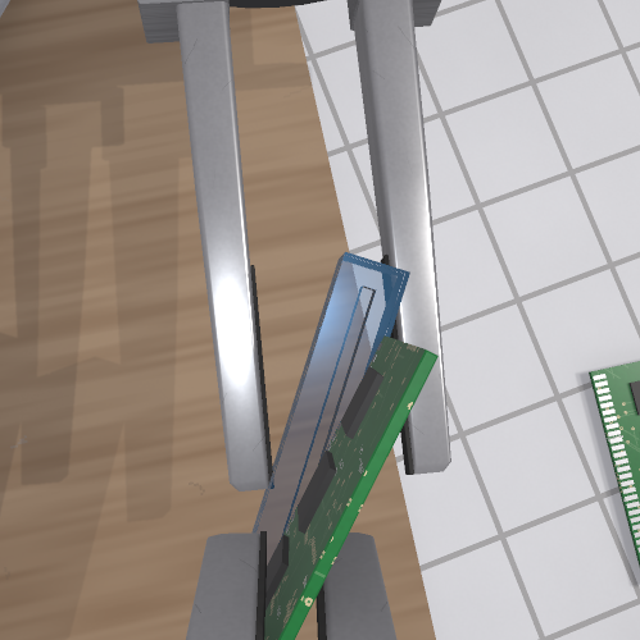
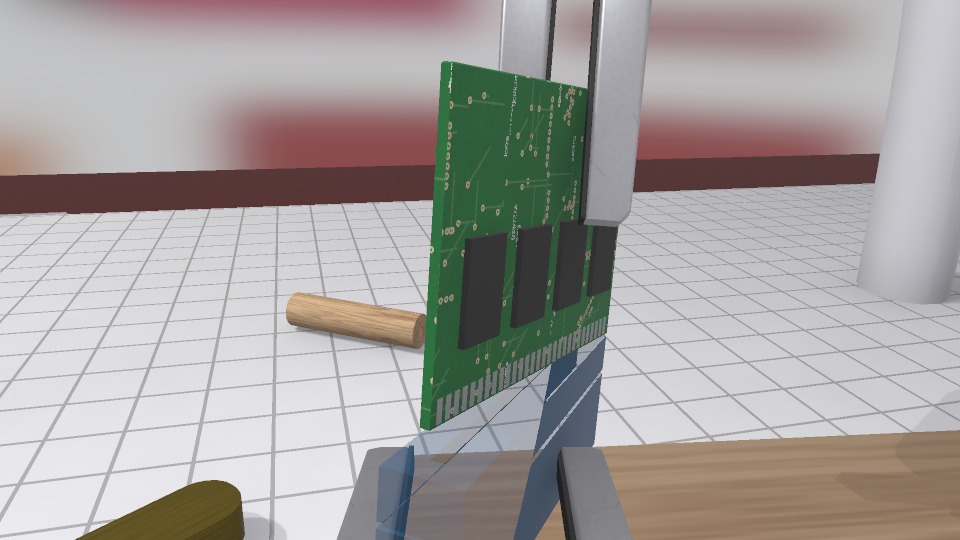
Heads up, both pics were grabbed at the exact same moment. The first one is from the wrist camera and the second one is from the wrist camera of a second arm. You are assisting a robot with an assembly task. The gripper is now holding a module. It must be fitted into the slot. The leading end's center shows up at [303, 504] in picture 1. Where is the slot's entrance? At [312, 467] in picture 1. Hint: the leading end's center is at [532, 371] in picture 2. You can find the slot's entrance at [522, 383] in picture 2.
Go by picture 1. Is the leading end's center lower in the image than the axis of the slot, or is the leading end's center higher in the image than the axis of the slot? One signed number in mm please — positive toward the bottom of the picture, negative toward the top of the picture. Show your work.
Leading end at [303, 504], slot at [312, 467]
Gap along the axis ≈ 0.2 mm
Pushed straight in, it lands at [303, 504]
Its miss has a component of 36.6 px toward the bottom of the picture
Scale that way ≈ 6.27 px/mm
Offset = 36.6 / 6.27 = 5.8 mm
Final answer: 5.8

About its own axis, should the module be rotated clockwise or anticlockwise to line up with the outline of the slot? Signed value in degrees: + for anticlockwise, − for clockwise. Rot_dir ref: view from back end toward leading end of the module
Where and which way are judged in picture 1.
9

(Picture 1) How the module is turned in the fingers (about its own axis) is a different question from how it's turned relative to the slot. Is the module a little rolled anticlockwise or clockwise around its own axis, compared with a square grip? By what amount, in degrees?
27° clockwise

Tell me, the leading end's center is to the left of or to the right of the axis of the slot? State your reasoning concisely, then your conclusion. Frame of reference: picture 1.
Leading end at [303, 504], slot at [312, 467]
Gap along the axis ≈ 0.2 mm
Pushed straight in, it lands at [303, 504]
Its miss has a component of 9.3 px to the left
Scale that way ≈ 6.25 px/mm
Offset = 9.3 / 6.25 = 1.5 mm
Final answer: Left
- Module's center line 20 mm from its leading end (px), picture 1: [305, 536]
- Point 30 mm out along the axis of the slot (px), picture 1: [317, 510]
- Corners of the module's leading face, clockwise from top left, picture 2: [424, 426], [597, 333], [604, 335], [433, 429]
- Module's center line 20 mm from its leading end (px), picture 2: [543, 252]
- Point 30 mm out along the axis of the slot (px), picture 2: [539, 193]
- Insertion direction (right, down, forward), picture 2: [-0.07, 0.98, 0.19]
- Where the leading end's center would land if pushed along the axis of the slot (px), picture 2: [532, 372]

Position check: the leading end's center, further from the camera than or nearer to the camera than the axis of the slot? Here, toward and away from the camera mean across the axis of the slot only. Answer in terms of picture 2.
Further

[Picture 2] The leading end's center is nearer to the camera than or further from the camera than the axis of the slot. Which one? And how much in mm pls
5.9 mm further
